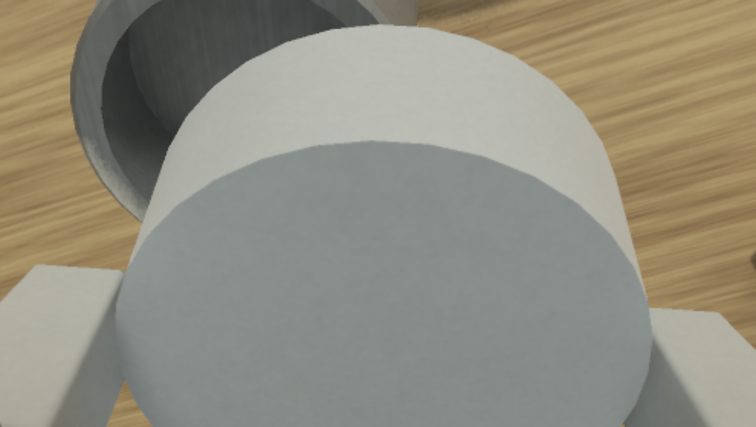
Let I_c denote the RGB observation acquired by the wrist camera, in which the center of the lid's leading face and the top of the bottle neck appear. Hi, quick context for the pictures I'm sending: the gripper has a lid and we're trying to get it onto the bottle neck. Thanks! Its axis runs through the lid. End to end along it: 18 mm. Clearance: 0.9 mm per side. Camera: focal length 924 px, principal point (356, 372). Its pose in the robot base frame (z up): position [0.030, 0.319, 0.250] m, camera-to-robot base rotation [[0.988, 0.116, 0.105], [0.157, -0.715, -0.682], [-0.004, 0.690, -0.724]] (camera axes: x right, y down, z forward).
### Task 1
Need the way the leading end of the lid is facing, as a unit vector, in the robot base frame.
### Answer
[0.04, 0.04, -1.00]
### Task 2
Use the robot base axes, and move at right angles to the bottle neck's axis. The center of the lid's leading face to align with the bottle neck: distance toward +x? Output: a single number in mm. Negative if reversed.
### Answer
-16.0
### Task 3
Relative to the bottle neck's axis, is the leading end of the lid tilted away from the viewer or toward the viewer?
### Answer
Toward
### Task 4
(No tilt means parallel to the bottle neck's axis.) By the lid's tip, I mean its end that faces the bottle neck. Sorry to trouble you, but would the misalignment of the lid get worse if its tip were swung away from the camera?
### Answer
No
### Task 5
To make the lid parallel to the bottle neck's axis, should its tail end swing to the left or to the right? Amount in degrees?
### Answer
Right, 2 deg
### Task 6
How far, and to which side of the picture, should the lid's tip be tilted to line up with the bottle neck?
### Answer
2° to the left
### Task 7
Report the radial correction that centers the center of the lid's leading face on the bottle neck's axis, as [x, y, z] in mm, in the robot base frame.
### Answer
[-16.0, 0.0, 0.0]
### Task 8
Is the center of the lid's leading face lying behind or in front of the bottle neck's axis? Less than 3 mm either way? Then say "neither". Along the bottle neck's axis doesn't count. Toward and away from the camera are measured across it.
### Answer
neither
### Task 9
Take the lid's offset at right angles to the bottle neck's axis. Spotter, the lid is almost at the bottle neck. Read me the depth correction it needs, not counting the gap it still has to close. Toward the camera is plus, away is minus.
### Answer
+1.0 mm
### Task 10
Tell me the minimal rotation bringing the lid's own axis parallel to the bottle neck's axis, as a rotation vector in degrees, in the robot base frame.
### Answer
[-3, 2, 0]
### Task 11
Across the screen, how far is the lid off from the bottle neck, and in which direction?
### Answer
16.0 mm to the right
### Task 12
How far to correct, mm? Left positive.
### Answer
16.0 mm
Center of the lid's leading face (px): (385, 243)
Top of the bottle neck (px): (246, 126)
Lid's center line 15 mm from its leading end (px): (380, 344)
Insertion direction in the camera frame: [0.00, -0.69, 0.72]
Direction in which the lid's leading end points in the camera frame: [0.05, -0.72, 0.70]
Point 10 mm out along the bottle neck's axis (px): (238, 172)
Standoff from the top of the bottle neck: 19.6 mm
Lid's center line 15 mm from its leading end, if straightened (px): (388, 339)
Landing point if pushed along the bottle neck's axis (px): (381, 146)
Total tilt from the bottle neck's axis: 3 deg
